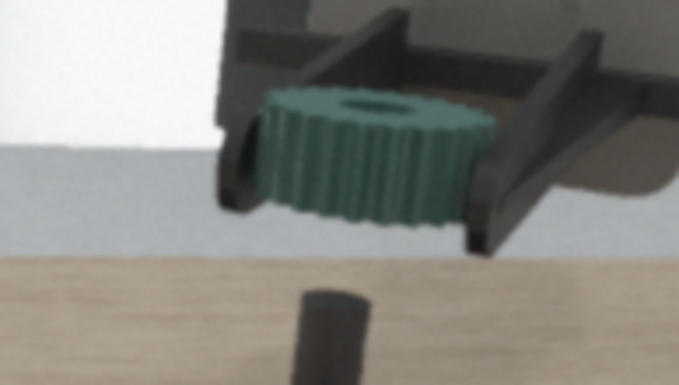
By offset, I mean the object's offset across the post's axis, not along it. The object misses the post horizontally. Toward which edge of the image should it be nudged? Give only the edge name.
left
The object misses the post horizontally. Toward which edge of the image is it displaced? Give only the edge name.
right
